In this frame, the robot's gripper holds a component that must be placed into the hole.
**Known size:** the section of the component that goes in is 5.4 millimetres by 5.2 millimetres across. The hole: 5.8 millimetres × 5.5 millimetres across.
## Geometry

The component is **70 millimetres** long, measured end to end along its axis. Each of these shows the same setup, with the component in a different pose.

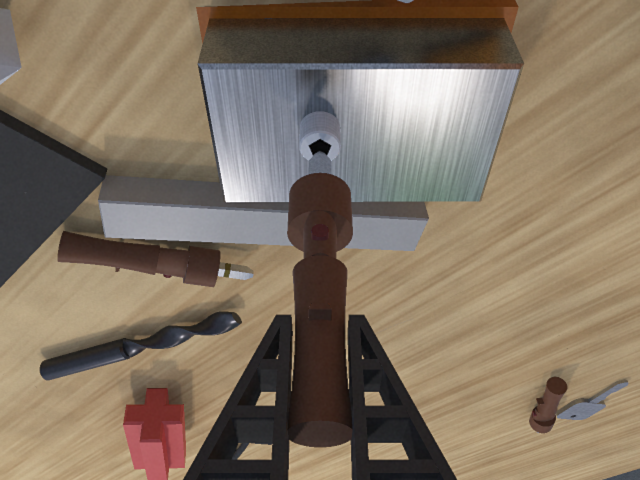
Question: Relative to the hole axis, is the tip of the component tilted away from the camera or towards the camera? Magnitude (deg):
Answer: 0°
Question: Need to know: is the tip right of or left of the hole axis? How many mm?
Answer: 0.0 mm
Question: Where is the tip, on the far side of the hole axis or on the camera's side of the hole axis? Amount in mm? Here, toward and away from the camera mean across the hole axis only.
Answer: 0.0 mm
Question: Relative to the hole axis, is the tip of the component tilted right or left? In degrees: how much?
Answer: 0°

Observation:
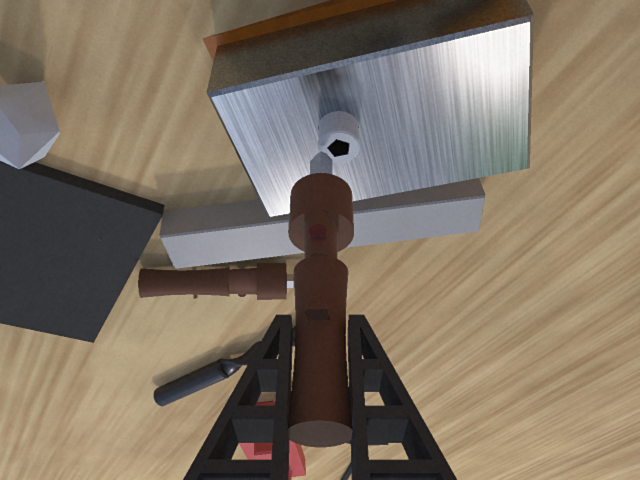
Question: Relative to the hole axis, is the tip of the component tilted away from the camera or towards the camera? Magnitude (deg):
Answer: 0°
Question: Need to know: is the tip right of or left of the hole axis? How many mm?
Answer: 4.4 mm left
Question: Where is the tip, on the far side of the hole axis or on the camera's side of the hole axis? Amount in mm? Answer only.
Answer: 0.5 mm to the far side
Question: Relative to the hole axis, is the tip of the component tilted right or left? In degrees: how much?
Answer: 0°

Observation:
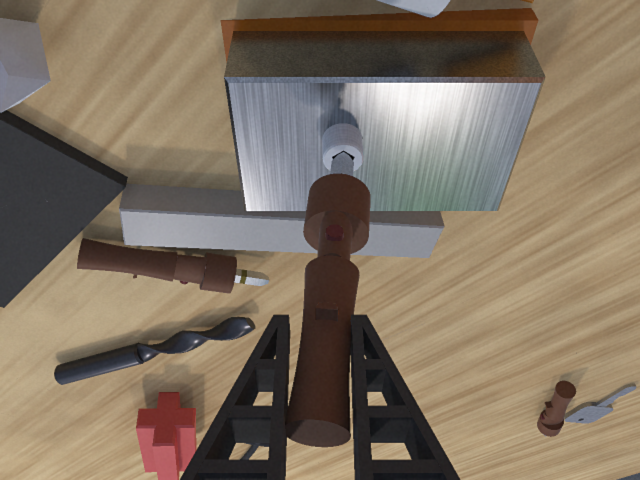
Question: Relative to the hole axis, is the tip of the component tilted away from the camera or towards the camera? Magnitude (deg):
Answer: 0°
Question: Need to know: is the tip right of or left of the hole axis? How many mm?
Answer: 0.1 mm right
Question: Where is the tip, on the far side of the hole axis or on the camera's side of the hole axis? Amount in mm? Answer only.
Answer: 3.0 mm to the camera's side
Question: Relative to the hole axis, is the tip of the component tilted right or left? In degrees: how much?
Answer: 5° right

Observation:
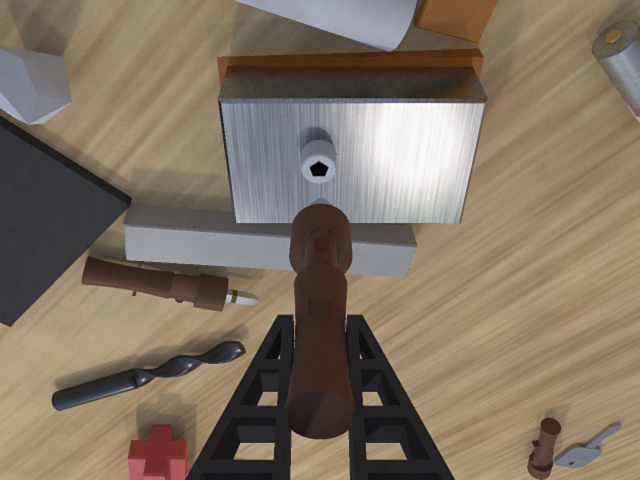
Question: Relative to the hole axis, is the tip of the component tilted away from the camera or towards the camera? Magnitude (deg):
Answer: 9° away
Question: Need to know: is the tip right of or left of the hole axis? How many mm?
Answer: 0.6 mm right
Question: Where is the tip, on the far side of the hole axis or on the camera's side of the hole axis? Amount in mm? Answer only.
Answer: 3.5 mm to the camera's side
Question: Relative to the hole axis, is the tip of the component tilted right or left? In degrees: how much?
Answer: 0°

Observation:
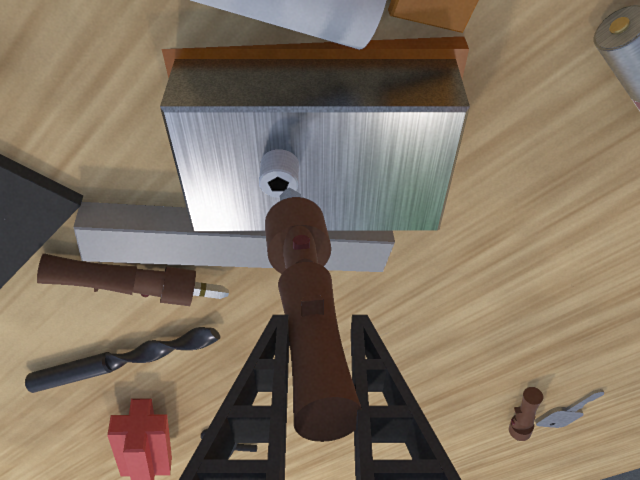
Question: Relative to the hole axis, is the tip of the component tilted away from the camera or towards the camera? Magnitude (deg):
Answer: 14° away
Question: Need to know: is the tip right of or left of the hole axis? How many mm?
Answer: 2.9 mm right
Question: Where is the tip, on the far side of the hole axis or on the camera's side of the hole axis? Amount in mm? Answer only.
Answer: 0.4 mm to the camera's side
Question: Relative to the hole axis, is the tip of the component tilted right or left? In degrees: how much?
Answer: 6° left

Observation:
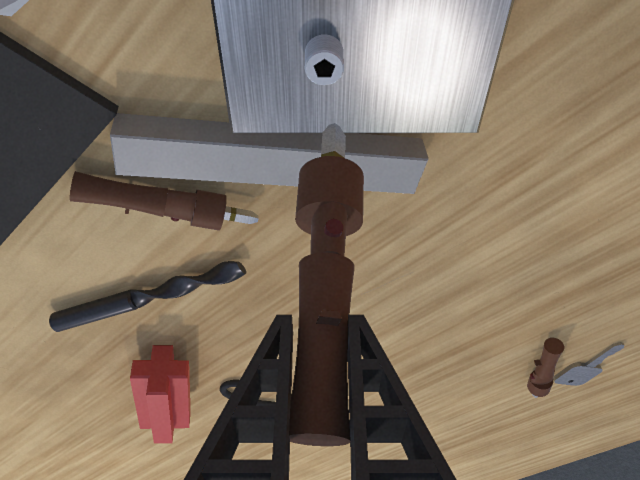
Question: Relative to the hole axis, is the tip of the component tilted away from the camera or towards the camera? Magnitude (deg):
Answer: 11° towards
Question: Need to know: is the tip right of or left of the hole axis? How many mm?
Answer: 2.1 mm right
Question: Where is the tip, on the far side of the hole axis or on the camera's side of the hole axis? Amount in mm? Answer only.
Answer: 0.0 mm
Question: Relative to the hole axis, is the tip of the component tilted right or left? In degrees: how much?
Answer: 3° right
